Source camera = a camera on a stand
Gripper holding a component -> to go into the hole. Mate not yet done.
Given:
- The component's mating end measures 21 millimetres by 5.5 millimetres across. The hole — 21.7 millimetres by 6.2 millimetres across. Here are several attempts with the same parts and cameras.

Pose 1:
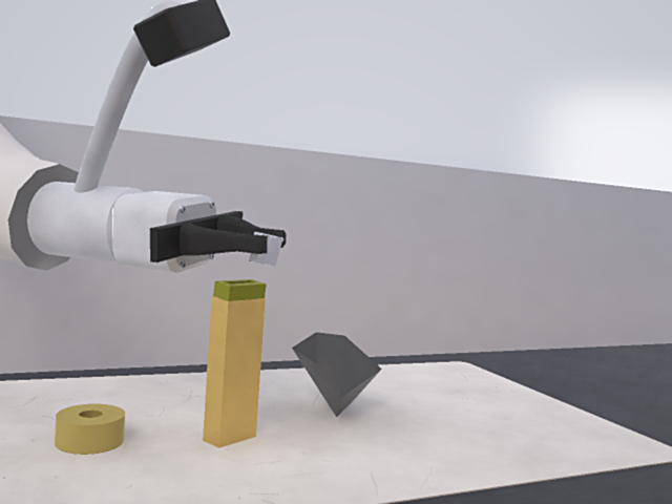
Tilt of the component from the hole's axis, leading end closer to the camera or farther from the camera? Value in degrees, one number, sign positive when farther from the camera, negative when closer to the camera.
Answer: -4

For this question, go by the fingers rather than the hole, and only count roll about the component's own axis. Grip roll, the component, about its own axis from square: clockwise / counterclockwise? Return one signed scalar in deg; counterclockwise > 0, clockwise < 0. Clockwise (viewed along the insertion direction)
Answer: -13

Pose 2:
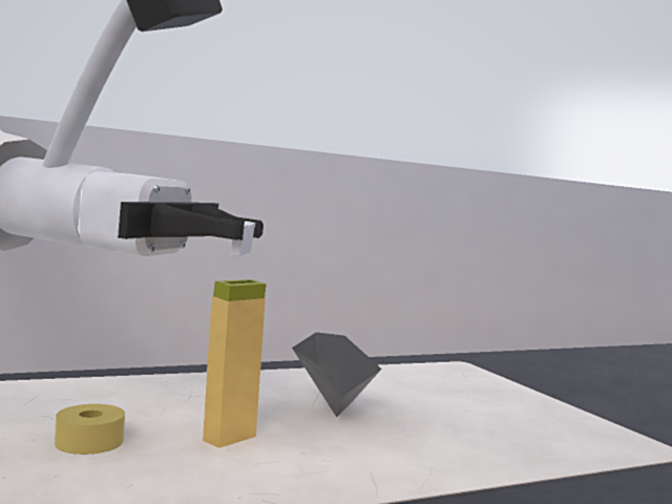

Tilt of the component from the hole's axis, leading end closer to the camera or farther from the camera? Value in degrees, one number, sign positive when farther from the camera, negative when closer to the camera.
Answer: +2

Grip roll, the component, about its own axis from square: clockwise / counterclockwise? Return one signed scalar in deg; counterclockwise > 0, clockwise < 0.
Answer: +8

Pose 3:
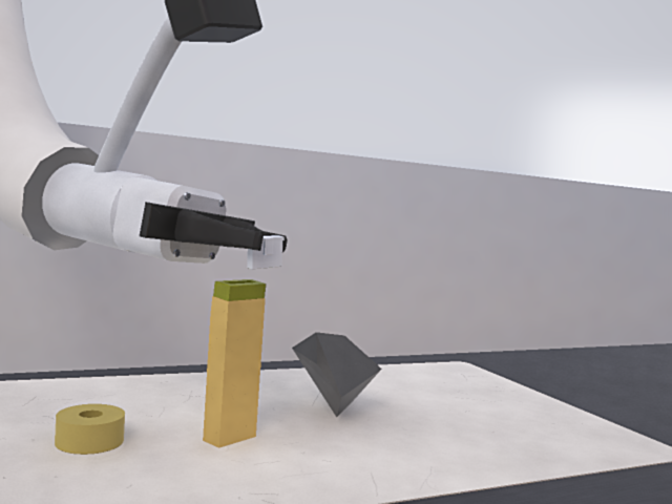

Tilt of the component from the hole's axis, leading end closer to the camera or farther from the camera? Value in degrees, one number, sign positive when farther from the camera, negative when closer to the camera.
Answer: +1

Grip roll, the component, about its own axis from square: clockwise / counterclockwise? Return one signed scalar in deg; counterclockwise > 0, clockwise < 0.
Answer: -21

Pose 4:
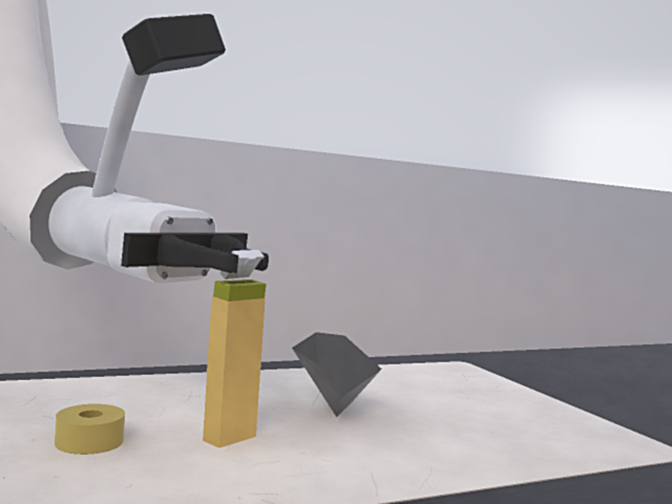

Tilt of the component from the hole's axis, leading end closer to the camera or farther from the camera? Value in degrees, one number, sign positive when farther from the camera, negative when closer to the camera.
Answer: +24

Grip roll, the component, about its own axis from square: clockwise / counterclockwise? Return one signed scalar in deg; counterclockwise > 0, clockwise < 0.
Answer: 0

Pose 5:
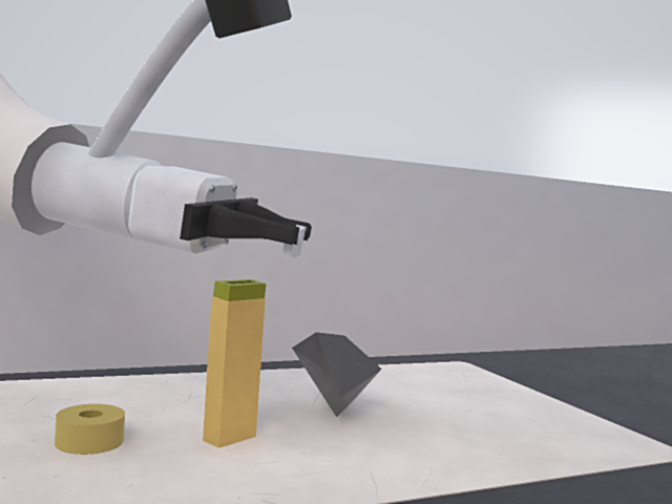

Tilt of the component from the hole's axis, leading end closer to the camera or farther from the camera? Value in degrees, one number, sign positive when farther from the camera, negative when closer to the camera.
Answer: +2

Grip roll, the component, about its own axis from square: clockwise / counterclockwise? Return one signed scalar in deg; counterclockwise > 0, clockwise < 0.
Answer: 0

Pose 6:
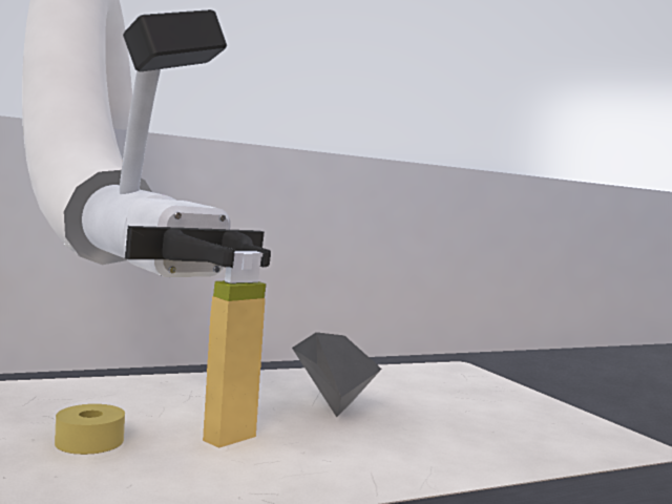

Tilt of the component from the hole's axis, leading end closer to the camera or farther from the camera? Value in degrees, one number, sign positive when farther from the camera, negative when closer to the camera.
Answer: 0

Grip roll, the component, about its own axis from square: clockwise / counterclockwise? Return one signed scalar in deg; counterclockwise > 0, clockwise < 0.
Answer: 0

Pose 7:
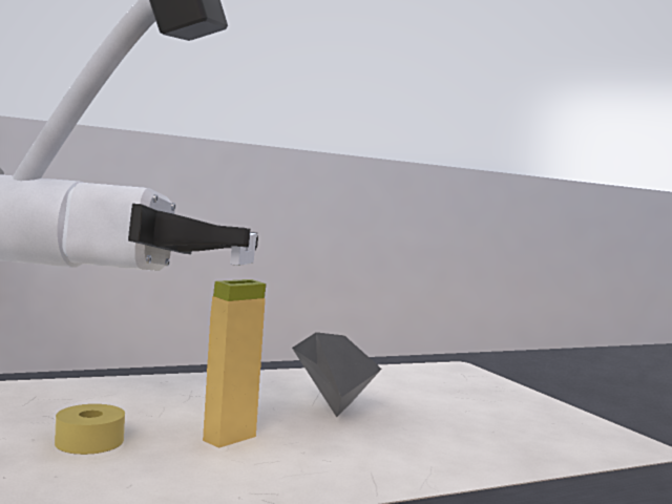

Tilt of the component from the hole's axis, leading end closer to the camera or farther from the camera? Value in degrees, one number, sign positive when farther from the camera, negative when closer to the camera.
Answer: -2

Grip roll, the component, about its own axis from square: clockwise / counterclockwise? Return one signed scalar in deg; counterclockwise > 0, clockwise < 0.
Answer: -13

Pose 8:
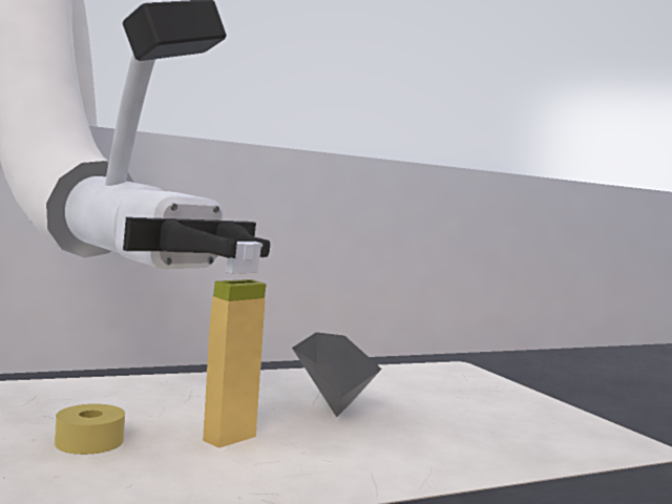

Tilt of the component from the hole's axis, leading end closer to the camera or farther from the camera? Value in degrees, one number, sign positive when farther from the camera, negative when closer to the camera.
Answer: 0

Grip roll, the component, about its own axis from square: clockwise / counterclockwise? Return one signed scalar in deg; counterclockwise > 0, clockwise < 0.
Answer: 0
